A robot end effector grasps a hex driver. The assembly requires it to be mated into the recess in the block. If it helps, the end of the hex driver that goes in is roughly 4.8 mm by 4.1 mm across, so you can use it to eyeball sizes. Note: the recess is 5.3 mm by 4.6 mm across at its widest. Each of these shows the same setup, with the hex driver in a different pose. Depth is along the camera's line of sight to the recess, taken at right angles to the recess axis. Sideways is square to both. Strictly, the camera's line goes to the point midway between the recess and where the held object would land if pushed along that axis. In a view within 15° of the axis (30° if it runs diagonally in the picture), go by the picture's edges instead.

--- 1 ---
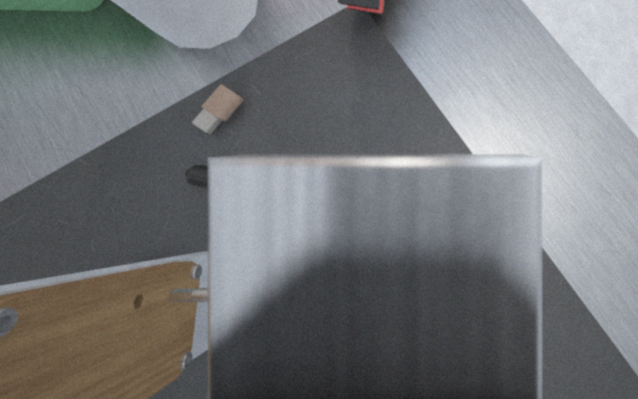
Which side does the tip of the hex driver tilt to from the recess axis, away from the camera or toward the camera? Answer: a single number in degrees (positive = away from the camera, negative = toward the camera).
10

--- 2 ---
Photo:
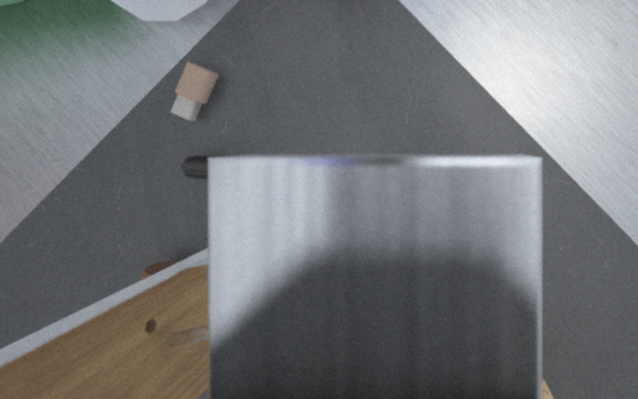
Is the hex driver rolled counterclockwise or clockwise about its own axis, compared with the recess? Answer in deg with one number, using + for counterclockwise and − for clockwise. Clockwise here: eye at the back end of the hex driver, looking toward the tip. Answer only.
10
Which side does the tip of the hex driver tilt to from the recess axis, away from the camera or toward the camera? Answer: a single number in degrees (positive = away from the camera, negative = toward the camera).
2
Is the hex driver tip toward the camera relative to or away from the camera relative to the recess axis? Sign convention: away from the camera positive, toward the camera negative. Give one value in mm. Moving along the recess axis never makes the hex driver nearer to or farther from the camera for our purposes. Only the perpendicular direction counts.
5.9

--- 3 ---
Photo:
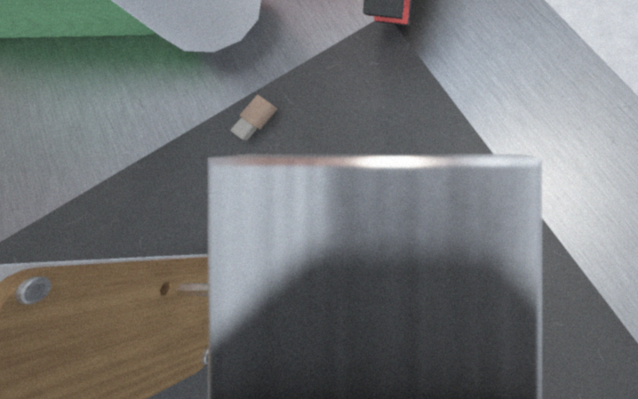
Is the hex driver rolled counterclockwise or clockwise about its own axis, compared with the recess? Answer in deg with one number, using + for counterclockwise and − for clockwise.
0
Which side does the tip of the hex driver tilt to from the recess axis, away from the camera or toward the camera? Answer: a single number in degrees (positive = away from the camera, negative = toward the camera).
6
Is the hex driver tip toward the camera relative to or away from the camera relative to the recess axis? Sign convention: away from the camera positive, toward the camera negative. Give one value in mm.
-1.2

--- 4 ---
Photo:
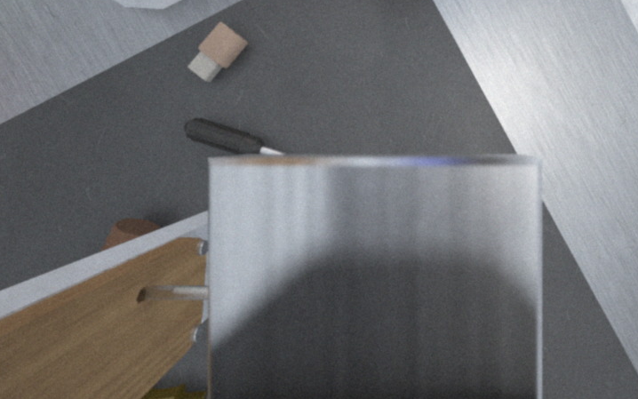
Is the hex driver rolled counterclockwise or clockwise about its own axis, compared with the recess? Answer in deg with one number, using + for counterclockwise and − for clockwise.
17
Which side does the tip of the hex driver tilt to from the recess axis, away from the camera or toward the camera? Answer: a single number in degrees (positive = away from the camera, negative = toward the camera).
5
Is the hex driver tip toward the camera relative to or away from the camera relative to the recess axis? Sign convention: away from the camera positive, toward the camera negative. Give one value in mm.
1.8

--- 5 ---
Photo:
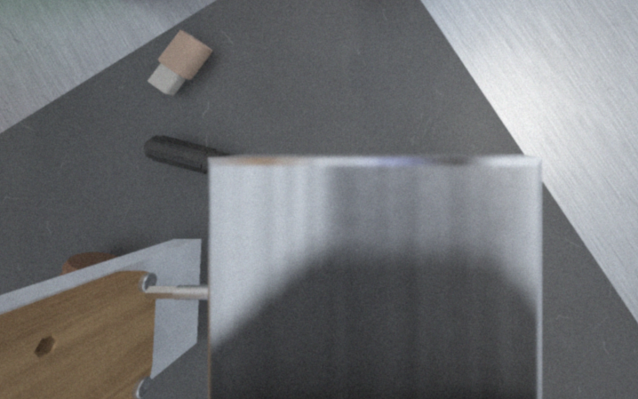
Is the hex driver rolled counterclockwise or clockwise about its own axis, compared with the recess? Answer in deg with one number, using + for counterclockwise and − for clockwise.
-17
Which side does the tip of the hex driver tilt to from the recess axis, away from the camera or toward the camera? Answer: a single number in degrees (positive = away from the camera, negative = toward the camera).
0
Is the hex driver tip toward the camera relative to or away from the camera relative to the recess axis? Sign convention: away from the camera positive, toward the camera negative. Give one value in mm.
20.3

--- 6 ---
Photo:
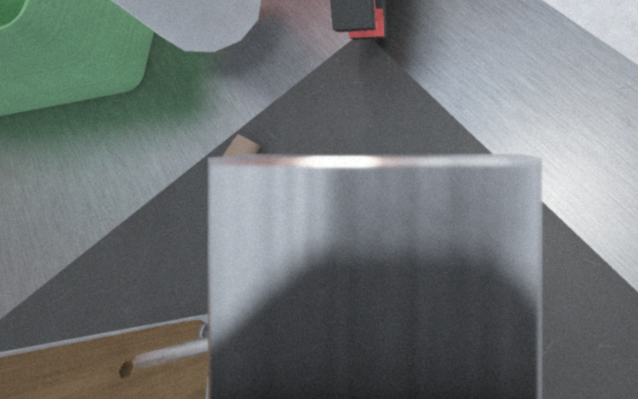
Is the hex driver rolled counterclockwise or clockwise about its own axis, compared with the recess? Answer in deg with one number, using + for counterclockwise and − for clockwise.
6
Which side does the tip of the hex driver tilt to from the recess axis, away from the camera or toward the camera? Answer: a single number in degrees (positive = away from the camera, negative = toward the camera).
-8
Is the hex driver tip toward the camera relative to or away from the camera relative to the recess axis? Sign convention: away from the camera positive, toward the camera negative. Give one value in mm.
-4.0

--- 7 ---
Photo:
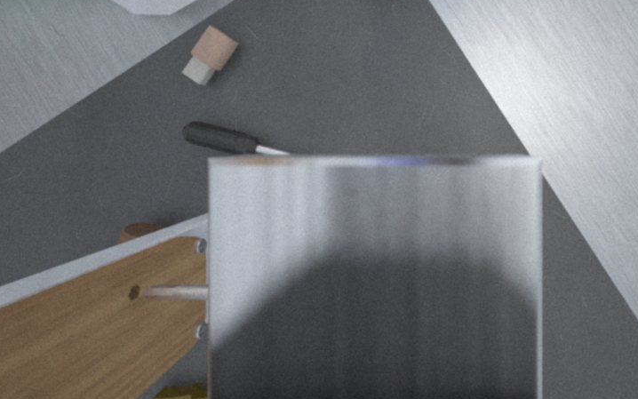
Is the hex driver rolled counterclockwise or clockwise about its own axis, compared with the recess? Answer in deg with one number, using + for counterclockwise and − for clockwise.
0
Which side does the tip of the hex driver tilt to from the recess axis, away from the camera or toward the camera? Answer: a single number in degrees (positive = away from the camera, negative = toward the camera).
0
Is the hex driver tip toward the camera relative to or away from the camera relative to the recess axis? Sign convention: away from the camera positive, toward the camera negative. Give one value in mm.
0.0

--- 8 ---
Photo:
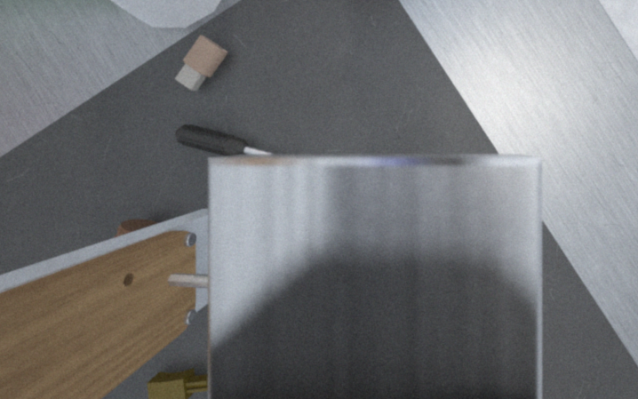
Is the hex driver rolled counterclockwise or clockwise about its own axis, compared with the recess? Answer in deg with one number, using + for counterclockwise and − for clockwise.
-10
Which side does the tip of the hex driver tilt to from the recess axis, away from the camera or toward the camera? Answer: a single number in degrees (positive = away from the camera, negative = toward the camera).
6
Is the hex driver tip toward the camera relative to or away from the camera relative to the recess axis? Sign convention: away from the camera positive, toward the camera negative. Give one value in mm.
-3.1
